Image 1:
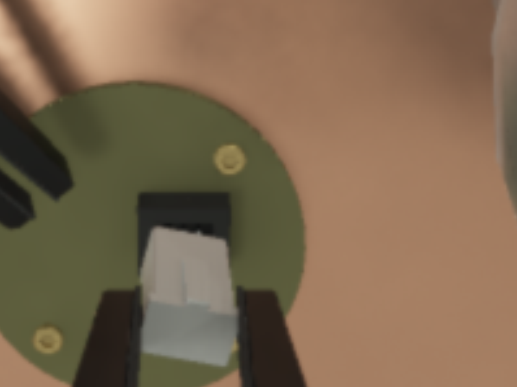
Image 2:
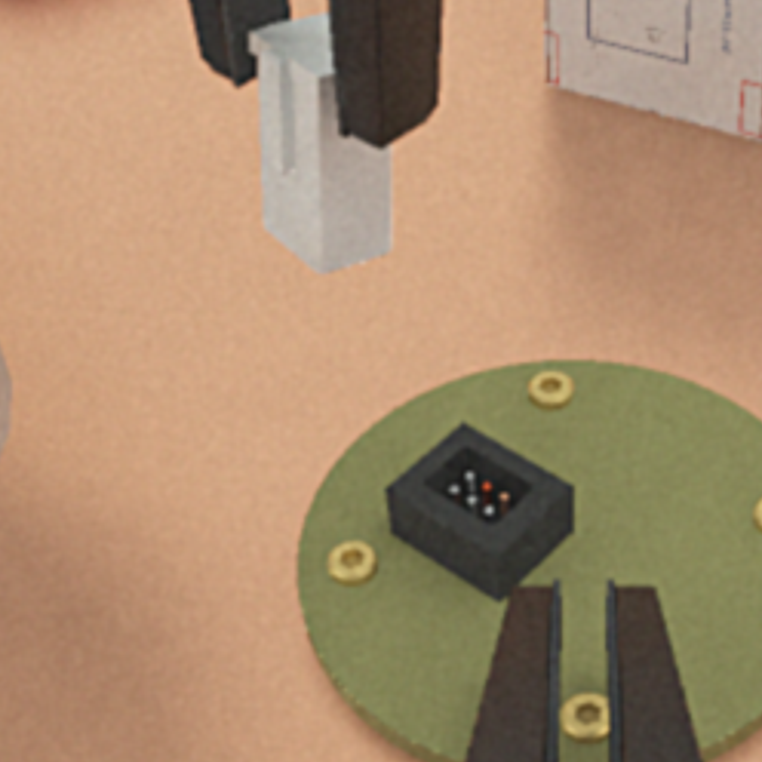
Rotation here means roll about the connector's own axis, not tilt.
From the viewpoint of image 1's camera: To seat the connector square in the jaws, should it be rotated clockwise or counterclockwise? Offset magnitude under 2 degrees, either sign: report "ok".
Counterclockwise
